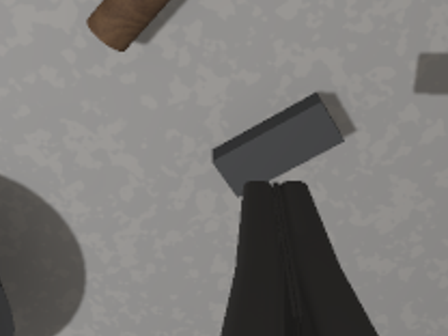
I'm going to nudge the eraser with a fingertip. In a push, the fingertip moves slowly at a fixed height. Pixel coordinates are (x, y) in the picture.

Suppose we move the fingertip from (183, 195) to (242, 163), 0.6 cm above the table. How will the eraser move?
It slides along with almost no turn.
